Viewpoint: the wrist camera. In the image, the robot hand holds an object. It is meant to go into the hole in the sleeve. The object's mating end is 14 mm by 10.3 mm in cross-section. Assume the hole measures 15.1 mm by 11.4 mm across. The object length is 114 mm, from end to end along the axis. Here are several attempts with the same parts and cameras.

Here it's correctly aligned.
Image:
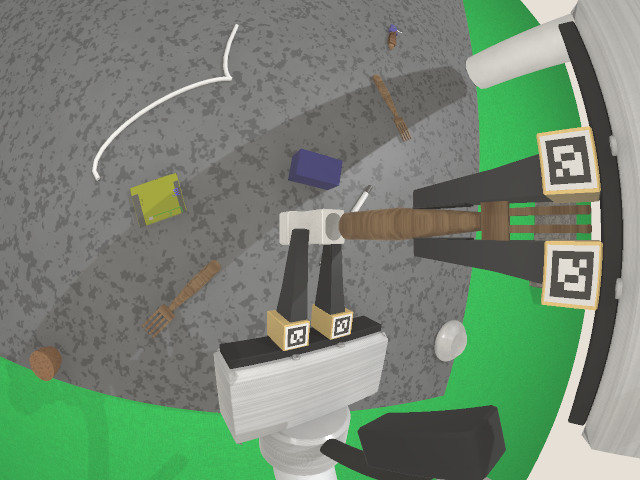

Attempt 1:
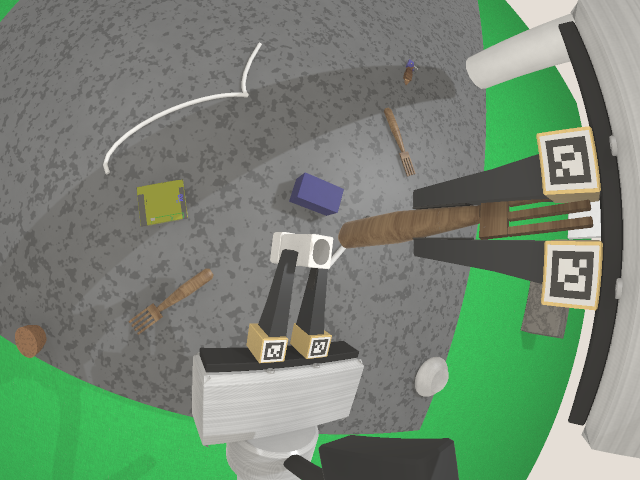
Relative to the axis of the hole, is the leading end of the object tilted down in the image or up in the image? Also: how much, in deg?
Down, 5.7°
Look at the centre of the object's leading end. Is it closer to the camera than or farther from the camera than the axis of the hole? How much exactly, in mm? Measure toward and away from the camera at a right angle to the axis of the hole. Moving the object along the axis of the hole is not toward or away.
Farther, 0.5 mm
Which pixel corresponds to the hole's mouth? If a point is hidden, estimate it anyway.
(321, 251)
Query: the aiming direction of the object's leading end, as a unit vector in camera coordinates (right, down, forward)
[-0.56, 0.09, 0.82]
